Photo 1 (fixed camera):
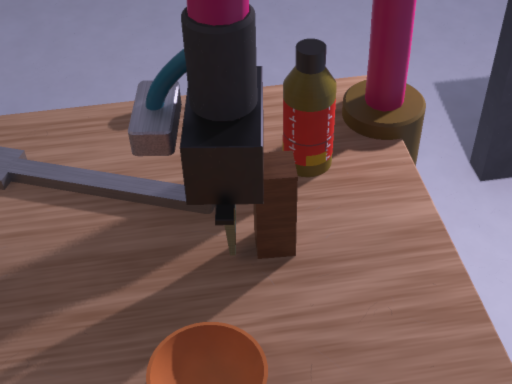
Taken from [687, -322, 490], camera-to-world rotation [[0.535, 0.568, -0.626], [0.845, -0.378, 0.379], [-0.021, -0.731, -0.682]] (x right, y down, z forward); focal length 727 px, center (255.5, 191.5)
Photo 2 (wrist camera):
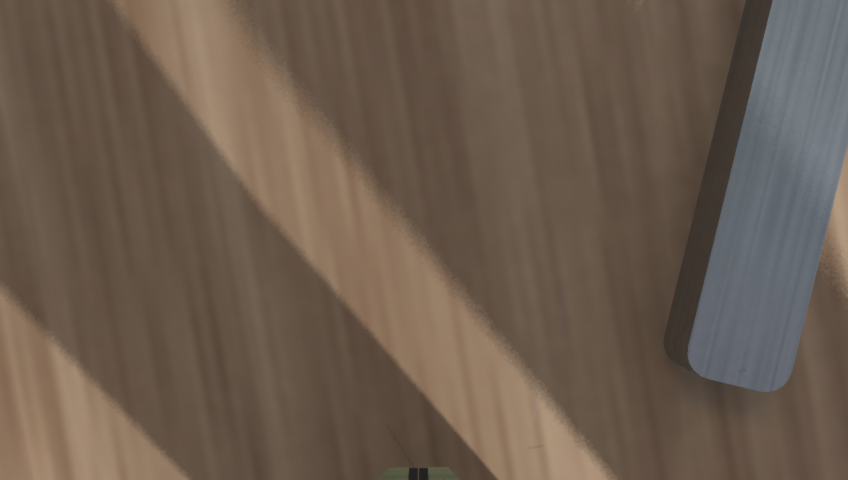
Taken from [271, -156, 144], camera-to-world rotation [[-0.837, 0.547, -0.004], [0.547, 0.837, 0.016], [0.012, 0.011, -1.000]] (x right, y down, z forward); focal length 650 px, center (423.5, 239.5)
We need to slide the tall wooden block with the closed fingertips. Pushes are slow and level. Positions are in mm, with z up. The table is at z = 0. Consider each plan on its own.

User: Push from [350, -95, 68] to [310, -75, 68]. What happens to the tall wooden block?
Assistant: It starts to tip over.

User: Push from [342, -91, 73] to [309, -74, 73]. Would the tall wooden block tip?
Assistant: Yes.
